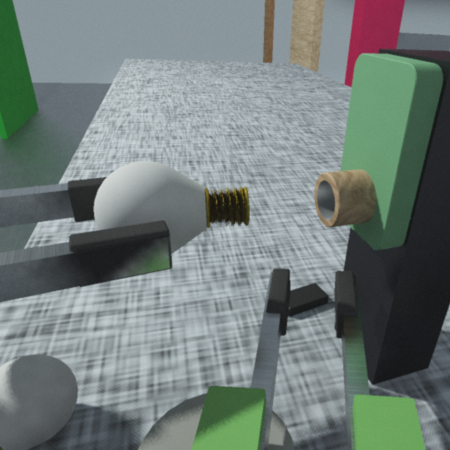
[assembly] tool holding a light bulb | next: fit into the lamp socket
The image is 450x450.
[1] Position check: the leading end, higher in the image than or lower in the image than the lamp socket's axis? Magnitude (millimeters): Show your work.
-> Leading end at (247, 206), lamp socket at (325, 200)
Gap along the axis ≈ 29.5 mm
Pushed straight in, it lands at (324, 197)
Its miss has a component of 2.7 px up in the image
Scale that way ≈ 2.73 px/mm
Offset = 2.7 / 2.73 = 1.0 mm
Answer: Higher, 1.0 mm

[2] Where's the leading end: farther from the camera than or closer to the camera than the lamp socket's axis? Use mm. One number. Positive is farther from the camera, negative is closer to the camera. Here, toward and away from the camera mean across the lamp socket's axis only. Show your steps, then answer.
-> Leading end at (247, 206), lamp socket at (325, 200)
Gap along the axis ≈ 29.5 mm
Pushed straight in, it lands at (324, 197)
Its miss has a component of 0.7 px farther from the camera
Scale that way ≈ 1.21 px/mm
Offset = 0.7 / 1.21 = 0.6 mm
Answer: +0.6

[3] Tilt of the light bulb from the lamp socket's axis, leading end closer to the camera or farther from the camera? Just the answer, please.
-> Closer

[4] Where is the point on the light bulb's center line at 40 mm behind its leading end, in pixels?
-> (123, 211)

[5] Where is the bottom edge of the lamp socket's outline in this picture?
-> (327, 220)

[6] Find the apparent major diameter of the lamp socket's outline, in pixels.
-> 40 px

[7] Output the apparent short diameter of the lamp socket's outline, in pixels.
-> 18 px

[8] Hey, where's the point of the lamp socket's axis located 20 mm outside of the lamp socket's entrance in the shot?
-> (274, 206)

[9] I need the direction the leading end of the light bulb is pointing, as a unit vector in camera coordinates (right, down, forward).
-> [0.98, -0.05, 0.19]

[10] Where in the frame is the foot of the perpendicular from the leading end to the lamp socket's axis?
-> (248, 209)

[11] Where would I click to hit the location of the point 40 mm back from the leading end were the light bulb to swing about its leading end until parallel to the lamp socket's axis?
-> (122, 220)
